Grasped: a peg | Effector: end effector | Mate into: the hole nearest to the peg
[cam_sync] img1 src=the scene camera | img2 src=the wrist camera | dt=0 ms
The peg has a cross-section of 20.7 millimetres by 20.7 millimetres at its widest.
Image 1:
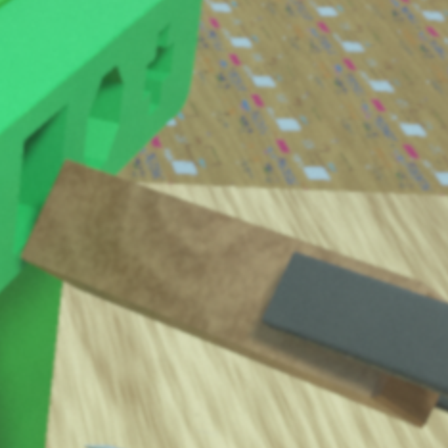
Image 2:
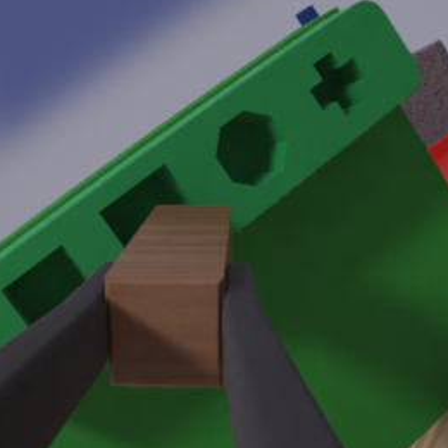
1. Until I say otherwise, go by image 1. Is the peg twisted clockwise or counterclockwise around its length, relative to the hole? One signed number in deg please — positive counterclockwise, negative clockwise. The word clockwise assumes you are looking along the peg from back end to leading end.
-35

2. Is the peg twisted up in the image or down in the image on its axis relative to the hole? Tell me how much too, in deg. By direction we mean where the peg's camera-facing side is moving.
35° up

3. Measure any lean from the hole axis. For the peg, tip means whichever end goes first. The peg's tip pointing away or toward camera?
away

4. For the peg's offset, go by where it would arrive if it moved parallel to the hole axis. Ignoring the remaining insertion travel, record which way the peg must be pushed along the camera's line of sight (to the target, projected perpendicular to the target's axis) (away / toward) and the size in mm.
Toward, 8.6 mm

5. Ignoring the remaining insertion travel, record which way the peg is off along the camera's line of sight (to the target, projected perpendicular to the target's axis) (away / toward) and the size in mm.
Away, 8.6 mm

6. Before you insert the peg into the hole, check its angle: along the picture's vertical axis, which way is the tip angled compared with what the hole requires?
Up

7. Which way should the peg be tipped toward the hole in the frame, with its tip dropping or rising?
dropping

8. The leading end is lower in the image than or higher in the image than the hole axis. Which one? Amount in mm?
7.4 mm lower

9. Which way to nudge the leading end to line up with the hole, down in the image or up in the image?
up
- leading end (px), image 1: (68, 223)
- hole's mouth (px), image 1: (41, 177)
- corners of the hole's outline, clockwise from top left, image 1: (23, 140), (68, 101), (57, 212), (12, 255)
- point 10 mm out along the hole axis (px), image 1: (90, 189)
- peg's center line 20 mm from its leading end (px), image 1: (148, 254)
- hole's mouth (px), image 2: (156, 221)
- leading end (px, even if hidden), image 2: (194, 241)
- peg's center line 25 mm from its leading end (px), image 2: (187, 262)
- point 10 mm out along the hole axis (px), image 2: (164, 221)
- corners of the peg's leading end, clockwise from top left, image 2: (160, 208), (227, 208), (228, 273), (162, 273)
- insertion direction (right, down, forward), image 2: [-0.33, 0.04, 0.94]
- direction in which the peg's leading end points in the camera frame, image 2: [0.00, -0.13, 0.99]
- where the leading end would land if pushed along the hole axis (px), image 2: (190, 240)
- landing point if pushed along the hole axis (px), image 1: (45, 218)

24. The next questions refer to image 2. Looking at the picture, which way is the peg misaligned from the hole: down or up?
Down

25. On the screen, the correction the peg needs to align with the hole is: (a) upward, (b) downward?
(a) upward
